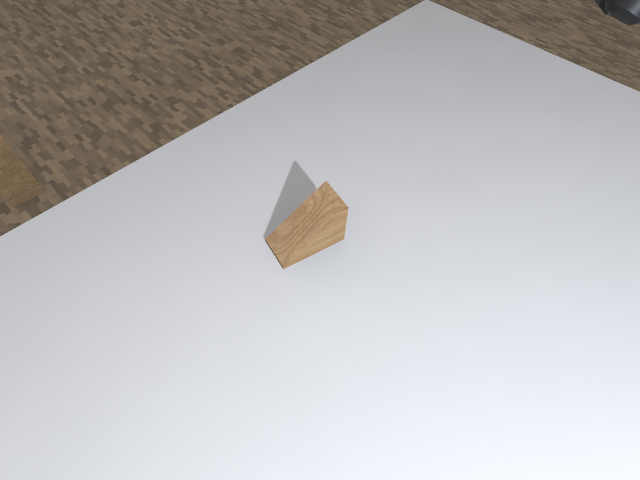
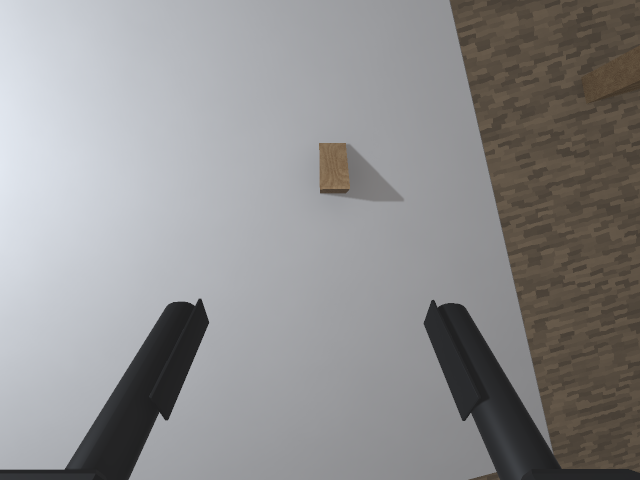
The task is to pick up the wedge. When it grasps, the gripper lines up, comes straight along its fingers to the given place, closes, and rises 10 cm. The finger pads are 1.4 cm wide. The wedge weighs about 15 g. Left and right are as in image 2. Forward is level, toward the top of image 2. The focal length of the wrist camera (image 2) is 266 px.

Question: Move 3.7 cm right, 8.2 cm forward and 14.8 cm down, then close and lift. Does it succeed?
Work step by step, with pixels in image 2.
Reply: Open fingertips: [309, 172] and [404, 173]
Their height above the table: 1.4 cm
Way in: clear.
The fingers overlap it by 2.7 cm from their tips.
Width at the pads: 2.5 cm
Once gripped, the pads press on it head-on.
Weight: about 15 g
Center of mass: [333, 173]
The pads can hold that.
Answer: Yes

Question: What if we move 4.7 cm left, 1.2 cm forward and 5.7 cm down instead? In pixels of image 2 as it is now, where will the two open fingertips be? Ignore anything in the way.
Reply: [166, 260] and [313, 261]

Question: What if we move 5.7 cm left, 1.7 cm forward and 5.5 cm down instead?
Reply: [148, 253] and [297, 254]

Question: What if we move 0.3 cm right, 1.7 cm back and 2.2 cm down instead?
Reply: [231, 329] and [414, 330]

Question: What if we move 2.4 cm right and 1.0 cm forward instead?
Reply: [265, 287] and [486, 288]

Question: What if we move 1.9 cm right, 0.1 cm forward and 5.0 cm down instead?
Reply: [273, 281] and [424, 282]

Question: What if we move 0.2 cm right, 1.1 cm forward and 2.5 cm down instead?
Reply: [231, 271] and [411, 272]
